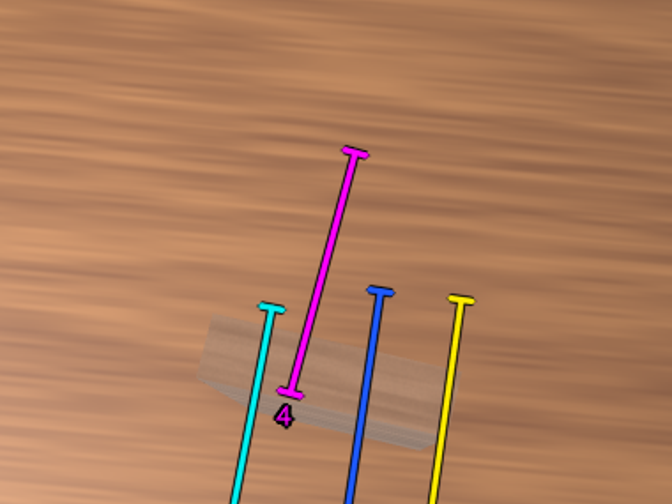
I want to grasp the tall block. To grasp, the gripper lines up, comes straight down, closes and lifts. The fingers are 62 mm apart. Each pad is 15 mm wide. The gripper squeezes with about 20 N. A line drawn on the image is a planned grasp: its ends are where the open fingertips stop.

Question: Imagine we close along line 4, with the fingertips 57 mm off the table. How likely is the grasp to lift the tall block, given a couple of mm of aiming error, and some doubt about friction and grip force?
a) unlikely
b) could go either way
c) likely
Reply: a
